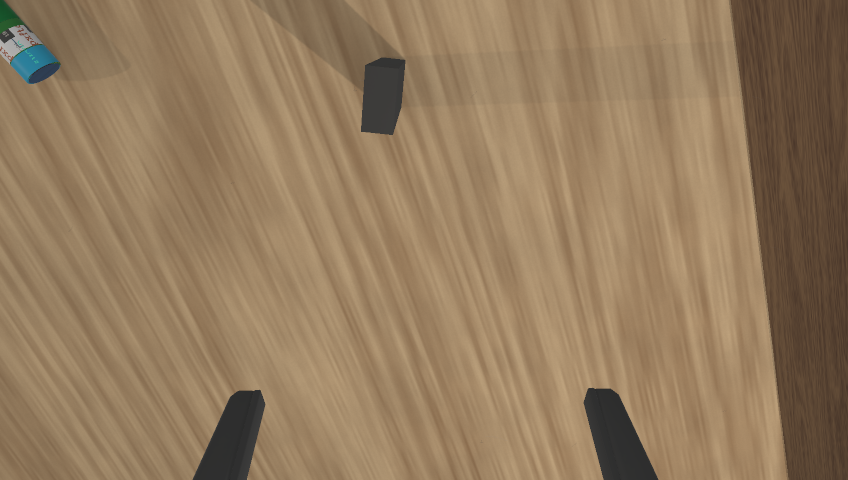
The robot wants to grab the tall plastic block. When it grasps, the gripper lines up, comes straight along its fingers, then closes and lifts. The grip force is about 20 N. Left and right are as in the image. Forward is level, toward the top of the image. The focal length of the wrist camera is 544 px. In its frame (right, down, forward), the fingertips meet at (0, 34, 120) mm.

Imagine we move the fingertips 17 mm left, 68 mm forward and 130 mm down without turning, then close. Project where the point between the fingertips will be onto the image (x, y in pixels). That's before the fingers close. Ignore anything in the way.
(380, 54)

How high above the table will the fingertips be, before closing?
65 mm

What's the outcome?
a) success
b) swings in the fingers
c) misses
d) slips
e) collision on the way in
a

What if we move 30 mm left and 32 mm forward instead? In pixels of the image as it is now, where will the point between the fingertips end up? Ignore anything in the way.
(275, 263)

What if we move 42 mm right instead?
(615, 395)

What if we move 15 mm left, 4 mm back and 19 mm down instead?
(366, 361)

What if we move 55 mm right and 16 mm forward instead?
(683, 332)

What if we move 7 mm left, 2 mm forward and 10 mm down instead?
(395, 363)
